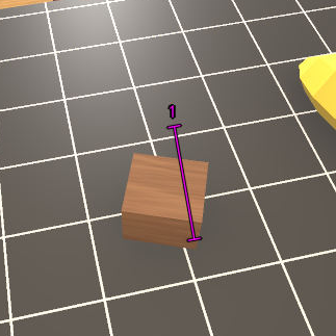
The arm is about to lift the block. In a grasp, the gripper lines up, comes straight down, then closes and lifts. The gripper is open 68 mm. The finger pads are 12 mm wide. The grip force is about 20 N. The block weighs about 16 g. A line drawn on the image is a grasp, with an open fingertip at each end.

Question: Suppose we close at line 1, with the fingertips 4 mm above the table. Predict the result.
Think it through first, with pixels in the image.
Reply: Open fingertips: [174, 126] and [194, 239]
Way in: a finger hits the block at [201, 222].
Answer: A finger hits the block on the way in.
